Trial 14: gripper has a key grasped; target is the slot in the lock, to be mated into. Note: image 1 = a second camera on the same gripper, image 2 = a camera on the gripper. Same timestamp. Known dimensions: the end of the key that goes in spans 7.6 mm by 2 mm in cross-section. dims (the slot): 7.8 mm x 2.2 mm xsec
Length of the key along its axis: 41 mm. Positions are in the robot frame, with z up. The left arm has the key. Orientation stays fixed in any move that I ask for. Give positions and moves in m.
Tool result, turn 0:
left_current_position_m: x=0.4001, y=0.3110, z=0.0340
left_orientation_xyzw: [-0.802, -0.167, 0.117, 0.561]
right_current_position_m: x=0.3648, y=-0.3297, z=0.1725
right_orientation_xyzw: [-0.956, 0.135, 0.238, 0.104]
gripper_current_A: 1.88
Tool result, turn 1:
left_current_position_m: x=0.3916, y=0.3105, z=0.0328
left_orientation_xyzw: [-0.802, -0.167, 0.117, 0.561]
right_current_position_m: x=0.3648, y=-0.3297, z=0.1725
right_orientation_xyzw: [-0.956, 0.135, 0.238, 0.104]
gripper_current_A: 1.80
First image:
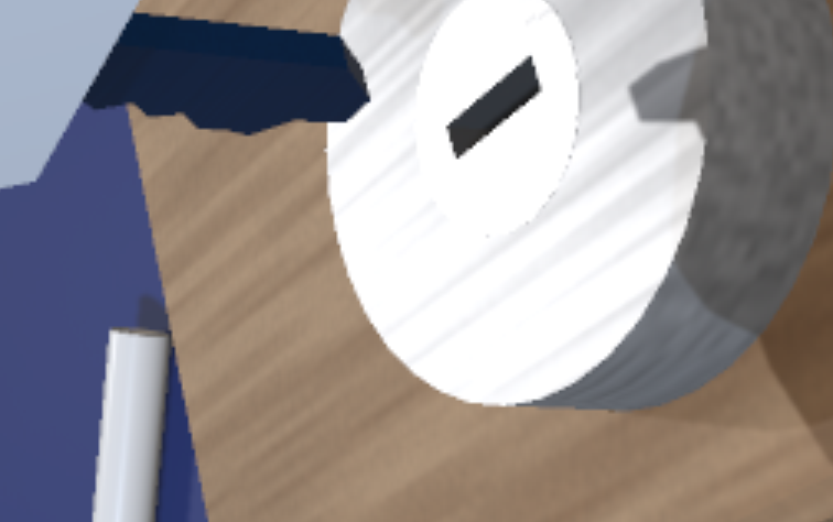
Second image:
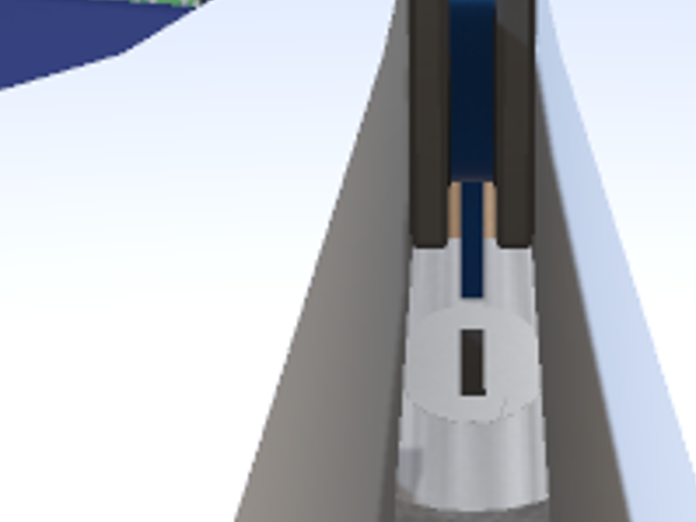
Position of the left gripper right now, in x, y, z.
x=0.3916, y=0.3105, z=0.0328
